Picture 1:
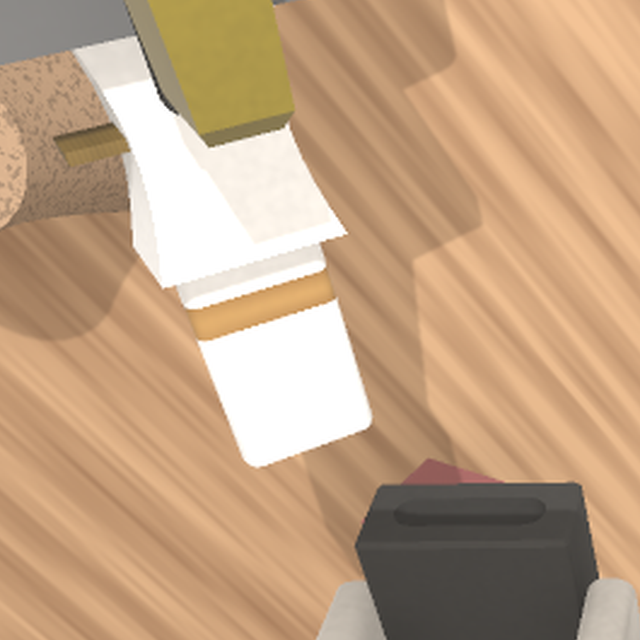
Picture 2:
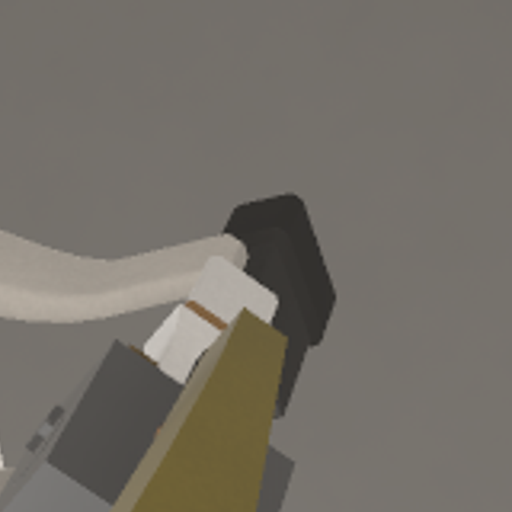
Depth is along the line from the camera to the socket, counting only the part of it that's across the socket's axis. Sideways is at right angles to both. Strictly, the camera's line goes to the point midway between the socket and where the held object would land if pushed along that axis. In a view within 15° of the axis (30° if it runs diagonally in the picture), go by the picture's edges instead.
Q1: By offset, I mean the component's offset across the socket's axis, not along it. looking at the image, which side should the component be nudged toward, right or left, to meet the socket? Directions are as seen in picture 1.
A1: right
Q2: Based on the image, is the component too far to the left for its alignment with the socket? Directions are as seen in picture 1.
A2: Yes
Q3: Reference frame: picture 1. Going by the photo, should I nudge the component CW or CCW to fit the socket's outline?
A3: Nudge it 36° CW.
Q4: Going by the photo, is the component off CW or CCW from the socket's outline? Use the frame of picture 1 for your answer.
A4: It's off 36° CCW.
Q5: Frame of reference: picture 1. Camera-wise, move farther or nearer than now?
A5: Nearer
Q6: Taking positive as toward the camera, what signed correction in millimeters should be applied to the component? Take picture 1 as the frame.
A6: +11 mm
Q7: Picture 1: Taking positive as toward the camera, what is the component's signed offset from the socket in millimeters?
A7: -11 mm
